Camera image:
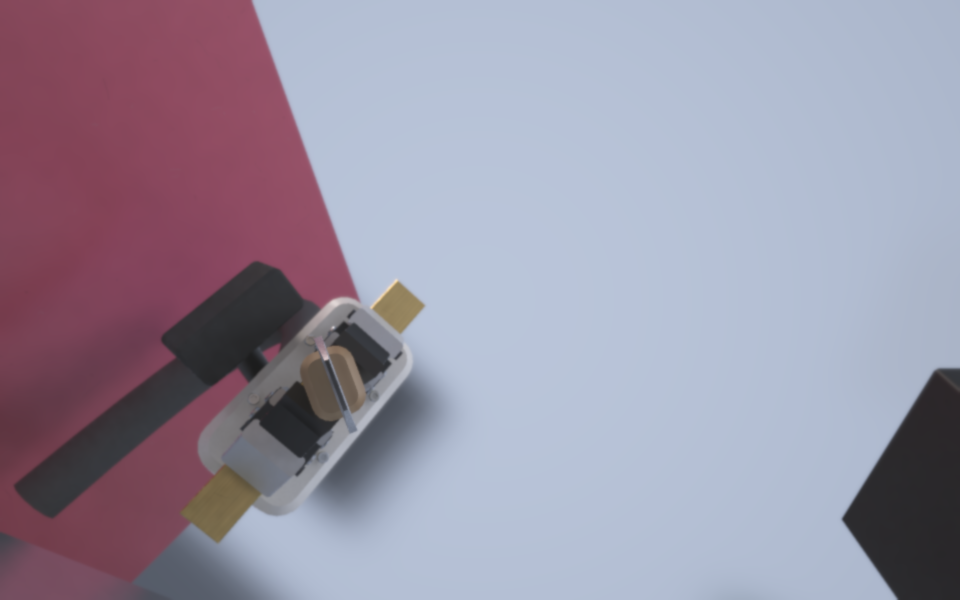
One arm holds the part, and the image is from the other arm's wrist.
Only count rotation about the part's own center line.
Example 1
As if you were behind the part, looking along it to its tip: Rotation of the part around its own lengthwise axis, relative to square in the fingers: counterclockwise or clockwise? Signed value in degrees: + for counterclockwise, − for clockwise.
27.5

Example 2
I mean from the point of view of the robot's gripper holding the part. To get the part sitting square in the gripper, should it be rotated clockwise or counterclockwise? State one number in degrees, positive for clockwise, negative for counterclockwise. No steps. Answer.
27.5
